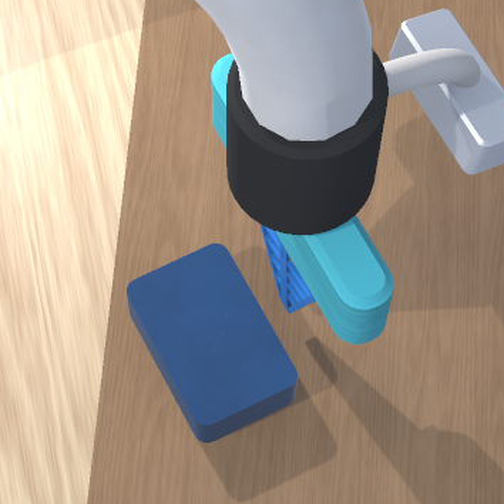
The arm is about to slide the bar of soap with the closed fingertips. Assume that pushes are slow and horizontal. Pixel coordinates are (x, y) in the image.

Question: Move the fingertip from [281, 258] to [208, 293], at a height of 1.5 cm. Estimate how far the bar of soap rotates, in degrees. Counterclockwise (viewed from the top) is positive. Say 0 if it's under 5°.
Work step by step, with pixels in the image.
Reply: In the image, it goes mostly left.
The center of mass is at [211, 342].
The push's line passes above the center of mass.
Pushing left, above the center of mass, turns it counterclockwise.
Answer: 16
